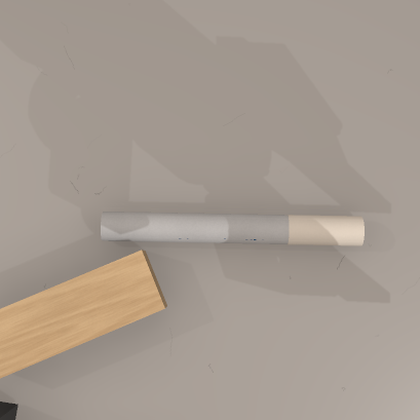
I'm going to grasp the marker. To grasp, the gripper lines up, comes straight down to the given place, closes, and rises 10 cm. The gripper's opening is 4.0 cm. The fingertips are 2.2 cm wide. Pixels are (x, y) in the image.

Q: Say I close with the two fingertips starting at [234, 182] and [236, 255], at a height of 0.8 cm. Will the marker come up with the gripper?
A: Yes.
